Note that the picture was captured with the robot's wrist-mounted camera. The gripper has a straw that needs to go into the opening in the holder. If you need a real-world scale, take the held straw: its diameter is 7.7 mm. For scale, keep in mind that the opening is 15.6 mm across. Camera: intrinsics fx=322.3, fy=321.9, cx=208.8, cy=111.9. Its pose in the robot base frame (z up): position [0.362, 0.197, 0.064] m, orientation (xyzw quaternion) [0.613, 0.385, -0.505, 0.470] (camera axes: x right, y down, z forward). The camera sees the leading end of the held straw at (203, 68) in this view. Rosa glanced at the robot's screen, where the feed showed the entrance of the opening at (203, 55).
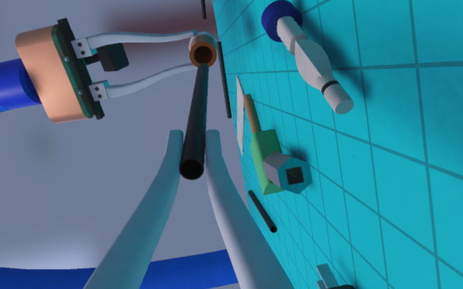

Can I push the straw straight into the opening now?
Yes. It's lined up and straight, so push it straight in.
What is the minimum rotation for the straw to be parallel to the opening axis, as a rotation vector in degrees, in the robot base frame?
[-1, 1, -2]
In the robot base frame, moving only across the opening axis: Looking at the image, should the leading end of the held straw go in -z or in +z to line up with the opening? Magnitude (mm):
0.4 mm +z
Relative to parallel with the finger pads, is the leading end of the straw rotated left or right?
right
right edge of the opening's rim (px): (212, 55)
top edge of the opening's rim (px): (203, 45)
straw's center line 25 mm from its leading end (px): (202, 77)
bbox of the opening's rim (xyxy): [193, 45, 212, 64]
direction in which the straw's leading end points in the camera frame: [0.01, -0.36, 0.93]
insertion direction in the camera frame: [-0.02, -0.39, 0.92]
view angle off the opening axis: 13°
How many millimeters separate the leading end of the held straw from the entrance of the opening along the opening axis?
Unclear from nearly end-on: probably 25 to 53 mm. A side view would settle it.
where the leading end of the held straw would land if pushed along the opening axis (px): (203, 53)
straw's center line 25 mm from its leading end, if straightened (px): (203, 79)
